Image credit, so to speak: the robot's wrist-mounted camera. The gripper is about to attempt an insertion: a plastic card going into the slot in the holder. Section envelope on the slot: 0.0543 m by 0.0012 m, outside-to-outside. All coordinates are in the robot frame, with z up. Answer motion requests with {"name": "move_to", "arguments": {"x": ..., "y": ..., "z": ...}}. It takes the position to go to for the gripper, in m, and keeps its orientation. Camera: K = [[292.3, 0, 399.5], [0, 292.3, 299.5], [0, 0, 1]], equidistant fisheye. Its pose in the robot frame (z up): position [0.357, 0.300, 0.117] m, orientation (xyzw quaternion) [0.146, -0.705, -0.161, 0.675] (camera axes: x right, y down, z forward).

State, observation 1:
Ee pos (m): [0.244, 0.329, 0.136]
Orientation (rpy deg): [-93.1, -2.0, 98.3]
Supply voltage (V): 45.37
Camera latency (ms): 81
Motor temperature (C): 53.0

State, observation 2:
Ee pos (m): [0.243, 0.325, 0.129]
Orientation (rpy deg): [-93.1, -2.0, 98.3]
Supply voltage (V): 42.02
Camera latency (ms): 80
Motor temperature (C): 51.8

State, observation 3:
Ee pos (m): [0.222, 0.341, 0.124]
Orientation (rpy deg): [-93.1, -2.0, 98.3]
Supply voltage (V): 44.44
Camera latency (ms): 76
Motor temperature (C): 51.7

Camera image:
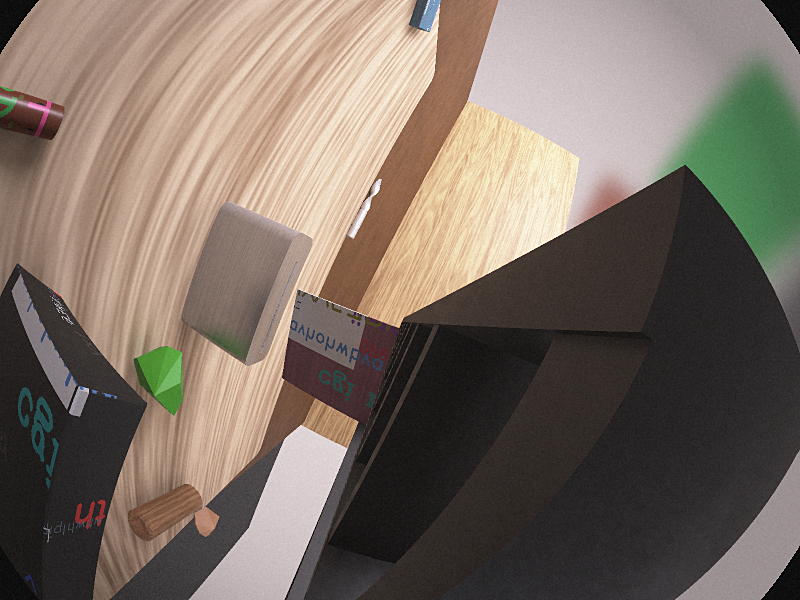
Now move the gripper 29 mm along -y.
{"name": "move_to", "arguments": {"x": 0.222, "y": 0.312, "z": 0.124}}
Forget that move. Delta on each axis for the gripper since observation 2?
[-0.021, 0.016, -0.005]
